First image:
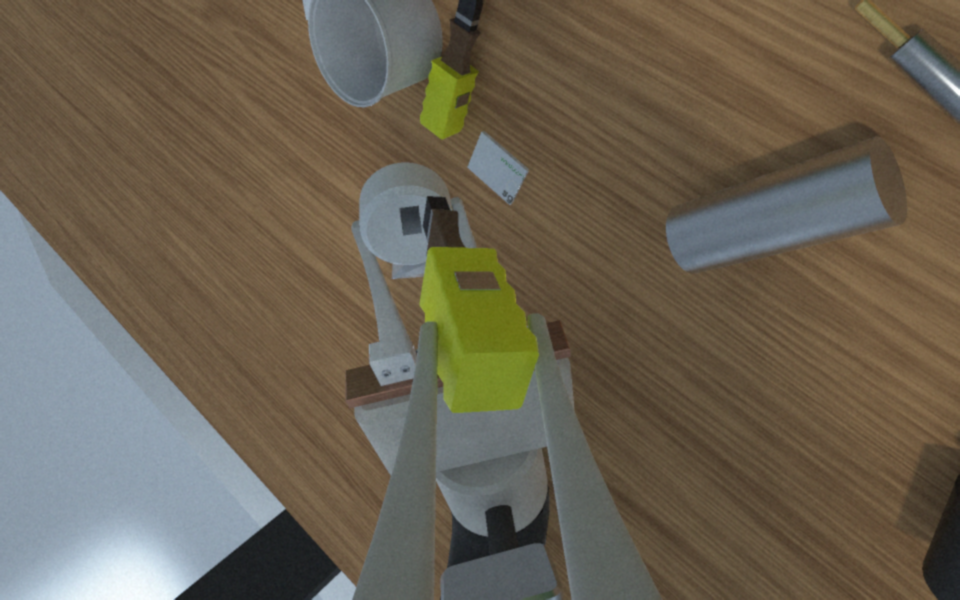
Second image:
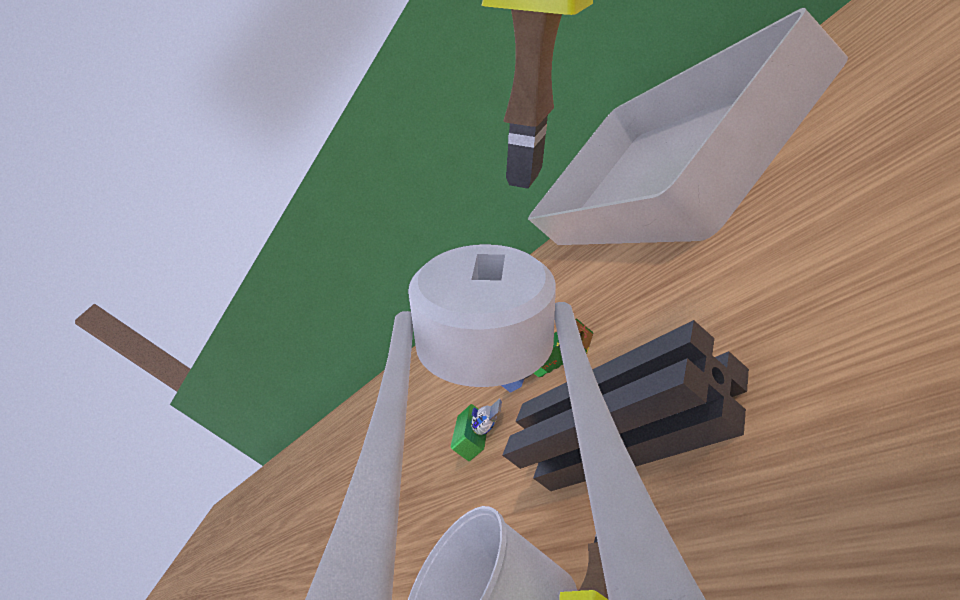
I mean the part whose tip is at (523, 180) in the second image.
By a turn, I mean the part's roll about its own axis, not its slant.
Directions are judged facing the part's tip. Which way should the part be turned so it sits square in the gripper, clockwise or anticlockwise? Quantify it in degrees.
Clockwise, 14.4°
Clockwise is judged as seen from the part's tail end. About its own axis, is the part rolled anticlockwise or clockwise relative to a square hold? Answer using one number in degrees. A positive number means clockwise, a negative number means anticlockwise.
+14.4
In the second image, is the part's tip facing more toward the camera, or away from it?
Away
